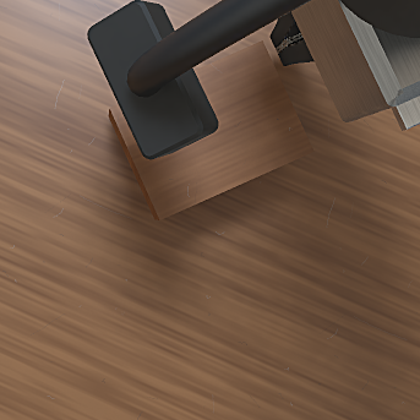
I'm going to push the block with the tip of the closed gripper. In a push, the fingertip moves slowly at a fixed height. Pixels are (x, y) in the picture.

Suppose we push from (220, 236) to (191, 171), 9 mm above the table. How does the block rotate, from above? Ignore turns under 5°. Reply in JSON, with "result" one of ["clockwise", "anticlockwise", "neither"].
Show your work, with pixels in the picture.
In the picture, it goes mostly up.
The center of mass is at (206, 133).
The push's line passes left of the center of mass.
Pushing up, left of the center of mass, turns it clockwise.
Answer: {"result": "clockwise"}
